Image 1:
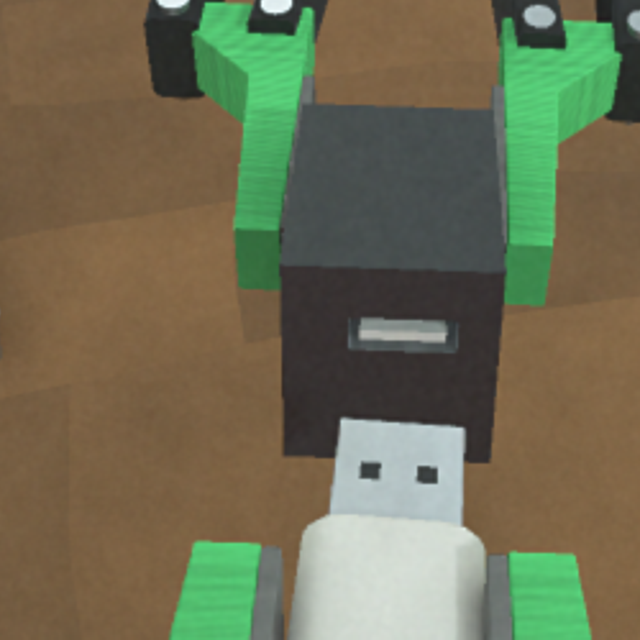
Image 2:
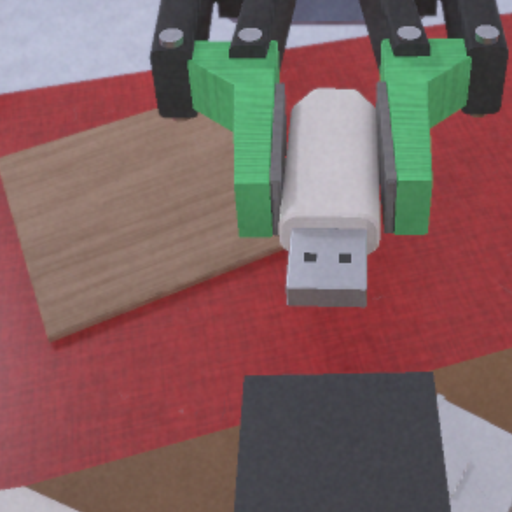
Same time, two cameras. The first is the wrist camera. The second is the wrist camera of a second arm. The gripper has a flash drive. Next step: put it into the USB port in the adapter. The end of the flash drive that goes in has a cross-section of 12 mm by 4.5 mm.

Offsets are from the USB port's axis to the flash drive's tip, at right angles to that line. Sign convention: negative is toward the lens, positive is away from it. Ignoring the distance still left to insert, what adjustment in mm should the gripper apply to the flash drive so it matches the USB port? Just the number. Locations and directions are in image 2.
4.1
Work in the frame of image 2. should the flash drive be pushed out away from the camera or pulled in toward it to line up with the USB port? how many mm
pushed out away from the camera, 4.1 mm
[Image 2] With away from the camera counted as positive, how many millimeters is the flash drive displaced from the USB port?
-4.1 mm
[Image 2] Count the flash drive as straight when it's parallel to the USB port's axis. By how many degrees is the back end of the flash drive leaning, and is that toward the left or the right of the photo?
3°, toward the right.
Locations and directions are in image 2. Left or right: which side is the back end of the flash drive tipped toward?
Right
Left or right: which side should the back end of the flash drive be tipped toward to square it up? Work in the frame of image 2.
Left
